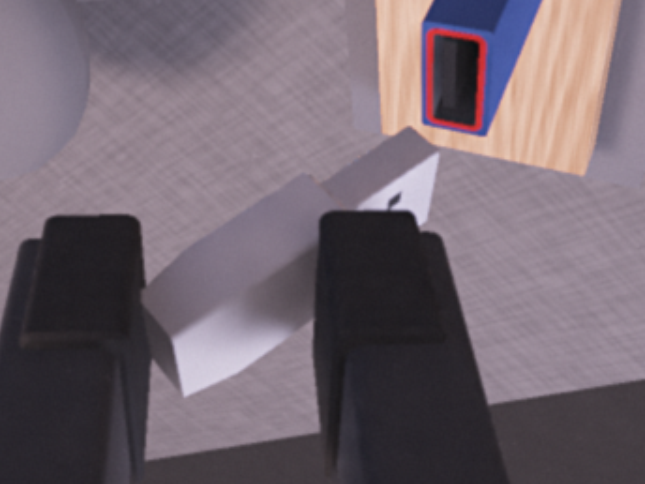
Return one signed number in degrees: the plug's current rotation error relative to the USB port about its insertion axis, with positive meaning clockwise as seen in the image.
8
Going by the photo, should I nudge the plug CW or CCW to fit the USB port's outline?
Nudge it 8° CCW.
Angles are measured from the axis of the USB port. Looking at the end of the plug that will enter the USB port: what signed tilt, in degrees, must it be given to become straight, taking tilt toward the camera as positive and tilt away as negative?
-8°
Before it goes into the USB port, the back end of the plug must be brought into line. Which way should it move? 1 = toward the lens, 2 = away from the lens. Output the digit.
1
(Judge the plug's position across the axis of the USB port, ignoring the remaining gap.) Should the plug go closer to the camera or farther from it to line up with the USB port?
Closer
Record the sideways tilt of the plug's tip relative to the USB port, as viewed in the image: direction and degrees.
Right, 28°
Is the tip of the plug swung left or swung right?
It's swung right.
